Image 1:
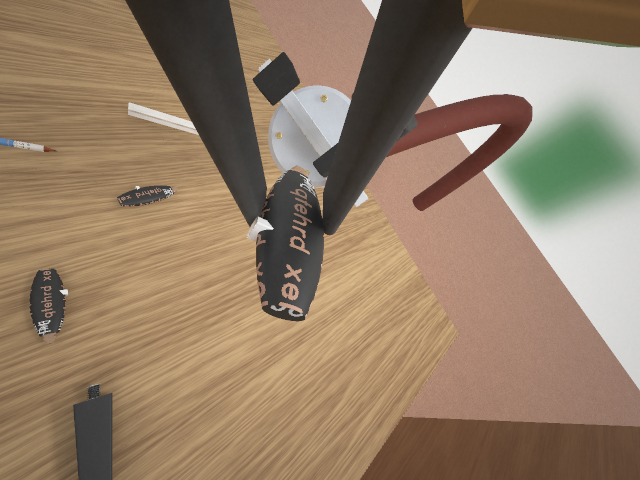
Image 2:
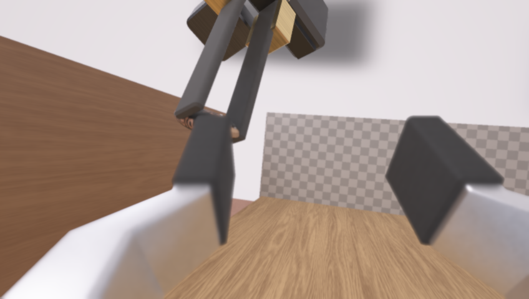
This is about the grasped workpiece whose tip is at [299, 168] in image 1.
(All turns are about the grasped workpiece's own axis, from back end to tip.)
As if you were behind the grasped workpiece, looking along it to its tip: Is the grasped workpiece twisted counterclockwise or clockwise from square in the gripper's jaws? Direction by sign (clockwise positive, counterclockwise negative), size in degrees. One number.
27.1

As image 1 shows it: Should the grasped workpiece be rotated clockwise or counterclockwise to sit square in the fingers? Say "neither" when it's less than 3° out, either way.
counterclockwise
